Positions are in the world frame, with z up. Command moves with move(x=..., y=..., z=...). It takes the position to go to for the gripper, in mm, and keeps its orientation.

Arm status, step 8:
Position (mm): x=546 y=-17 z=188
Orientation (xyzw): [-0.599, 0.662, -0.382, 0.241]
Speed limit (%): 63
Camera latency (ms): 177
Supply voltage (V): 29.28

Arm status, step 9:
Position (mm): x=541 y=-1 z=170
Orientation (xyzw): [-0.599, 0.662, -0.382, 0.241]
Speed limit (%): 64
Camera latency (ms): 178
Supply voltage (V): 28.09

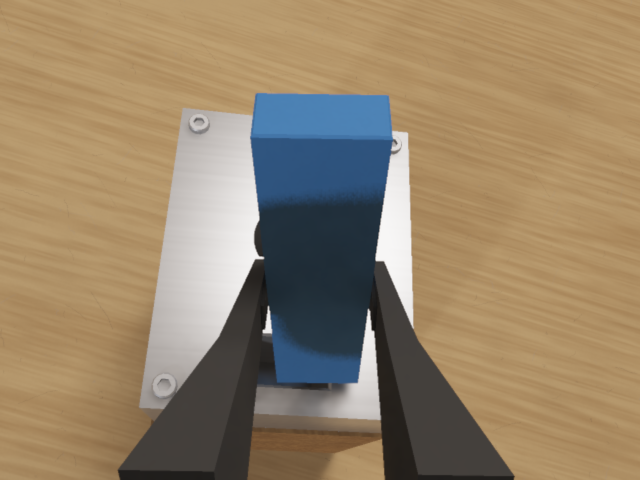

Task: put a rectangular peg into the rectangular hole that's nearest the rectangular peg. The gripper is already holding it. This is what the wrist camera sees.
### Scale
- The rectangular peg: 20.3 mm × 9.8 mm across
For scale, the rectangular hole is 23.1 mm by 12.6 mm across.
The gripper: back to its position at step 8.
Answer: move(x=546, y=-17, z=188)
